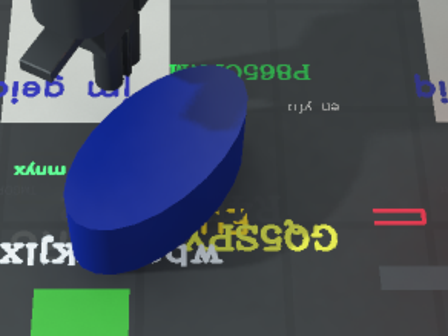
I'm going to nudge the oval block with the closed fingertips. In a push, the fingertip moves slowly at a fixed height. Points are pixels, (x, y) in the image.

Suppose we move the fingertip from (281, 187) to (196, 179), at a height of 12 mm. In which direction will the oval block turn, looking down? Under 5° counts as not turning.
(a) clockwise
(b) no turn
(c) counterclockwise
b
